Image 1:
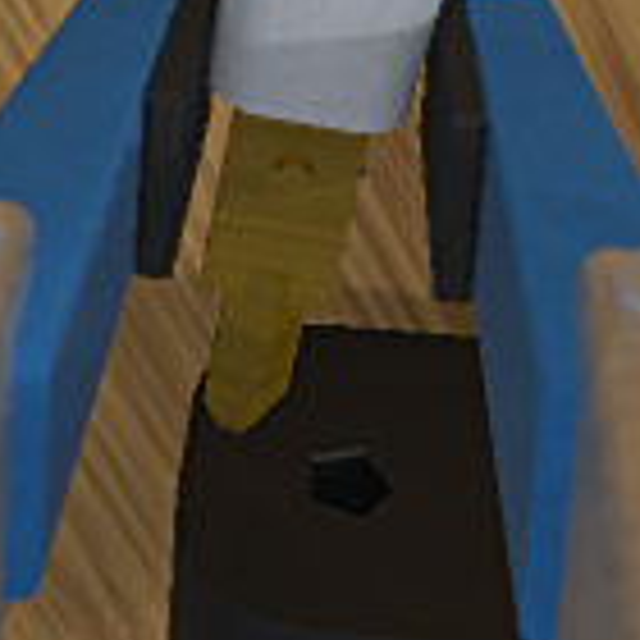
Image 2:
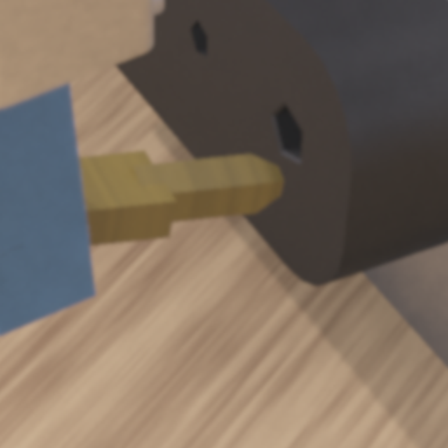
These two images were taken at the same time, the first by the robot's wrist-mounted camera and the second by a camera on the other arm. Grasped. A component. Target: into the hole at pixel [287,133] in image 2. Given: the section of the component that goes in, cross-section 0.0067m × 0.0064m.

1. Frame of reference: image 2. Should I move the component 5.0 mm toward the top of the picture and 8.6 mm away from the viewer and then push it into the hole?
Not yet. Swing the component's rear end 10 degrees toward the bottom of the picture, pivoting on its tip. Then make that move, and guide it straight in.

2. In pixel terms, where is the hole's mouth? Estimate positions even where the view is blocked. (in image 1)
(349, 480)

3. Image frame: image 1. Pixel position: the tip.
(235, 416)

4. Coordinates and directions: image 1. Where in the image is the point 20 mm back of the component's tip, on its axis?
(277, 225)

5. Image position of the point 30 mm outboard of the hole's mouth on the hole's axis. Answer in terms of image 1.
(380, 160)

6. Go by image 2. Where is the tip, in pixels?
(277, 180)

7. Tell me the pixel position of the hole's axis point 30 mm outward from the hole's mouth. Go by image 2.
(60, 202)

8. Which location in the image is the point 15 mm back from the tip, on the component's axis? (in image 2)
(156, 193)

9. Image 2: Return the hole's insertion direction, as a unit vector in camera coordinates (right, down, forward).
[0.89, -0.30, 0.34]

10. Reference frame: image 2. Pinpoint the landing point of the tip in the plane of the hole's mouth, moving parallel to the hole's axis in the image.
(330, 164)

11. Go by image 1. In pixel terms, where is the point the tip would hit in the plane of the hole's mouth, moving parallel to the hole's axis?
(230, 489)
